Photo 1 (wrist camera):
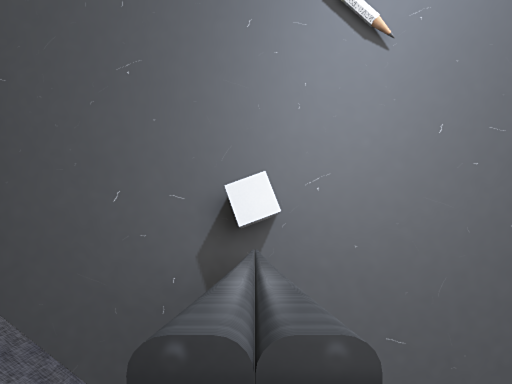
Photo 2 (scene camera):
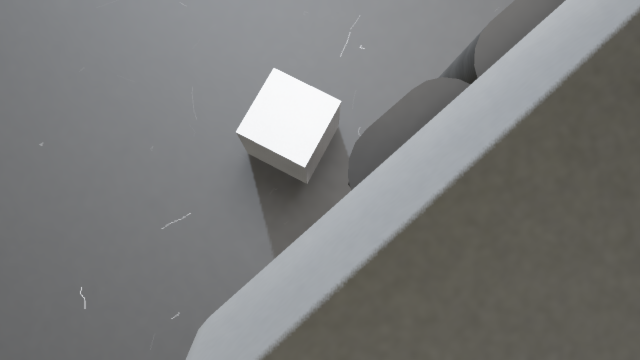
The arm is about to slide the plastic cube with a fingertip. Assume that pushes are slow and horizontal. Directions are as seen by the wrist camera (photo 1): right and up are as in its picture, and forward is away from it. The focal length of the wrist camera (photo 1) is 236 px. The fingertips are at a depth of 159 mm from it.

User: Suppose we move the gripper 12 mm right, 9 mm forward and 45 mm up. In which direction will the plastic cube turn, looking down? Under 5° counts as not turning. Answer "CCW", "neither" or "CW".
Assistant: CCW

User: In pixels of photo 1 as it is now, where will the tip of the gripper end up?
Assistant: (271, 191)

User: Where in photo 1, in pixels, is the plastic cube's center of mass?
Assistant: (252, 201)

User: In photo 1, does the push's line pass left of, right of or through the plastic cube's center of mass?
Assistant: Right of it

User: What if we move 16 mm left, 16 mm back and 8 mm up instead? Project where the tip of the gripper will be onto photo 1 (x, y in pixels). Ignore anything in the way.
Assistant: (228, 250)

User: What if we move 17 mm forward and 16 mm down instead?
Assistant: (254, 272)

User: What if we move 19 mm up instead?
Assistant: (254, 229)

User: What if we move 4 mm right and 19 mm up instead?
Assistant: (260, 229)
